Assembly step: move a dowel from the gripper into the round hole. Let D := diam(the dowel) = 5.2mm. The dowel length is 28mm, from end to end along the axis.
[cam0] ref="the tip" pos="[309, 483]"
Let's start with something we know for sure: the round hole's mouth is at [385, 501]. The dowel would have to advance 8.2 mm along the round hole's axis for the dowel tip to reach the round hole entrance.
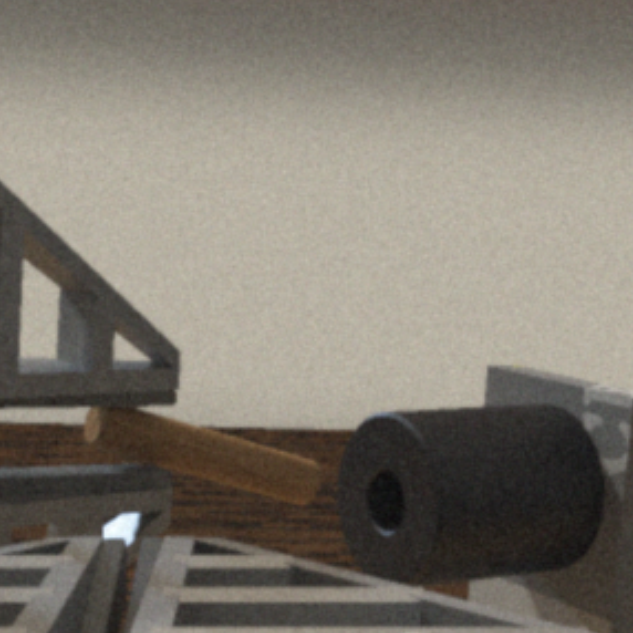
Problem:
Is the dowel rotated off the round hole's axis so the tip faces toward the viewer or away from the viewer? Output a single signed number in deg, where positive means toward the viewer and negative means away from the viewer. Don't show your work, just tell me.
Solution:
-5
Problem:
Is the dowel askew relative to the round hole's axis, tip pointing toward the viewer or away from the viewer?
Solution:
Away
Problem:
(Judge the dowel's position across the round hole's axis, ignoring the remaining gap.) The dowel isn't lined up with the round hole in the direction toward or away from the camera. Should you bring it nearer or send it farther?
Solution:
Nearer
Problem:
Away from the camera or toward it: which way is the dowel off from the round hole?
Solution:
away
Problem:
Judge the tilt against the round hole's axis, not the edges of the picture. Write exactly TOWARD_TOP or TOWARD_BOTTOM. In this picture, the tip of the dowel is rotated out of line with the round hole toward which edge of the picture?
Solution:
TOWARD_BOTTOM
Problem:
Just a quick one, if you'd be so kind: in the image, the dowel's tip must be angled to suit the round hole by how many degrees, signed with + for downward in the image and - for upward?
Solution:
-17°
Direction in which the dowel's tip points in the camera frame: [0.80, 0.22, 0.56]
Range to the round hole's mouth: 18.3 cm
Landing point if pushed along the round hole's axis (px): [368, 479]
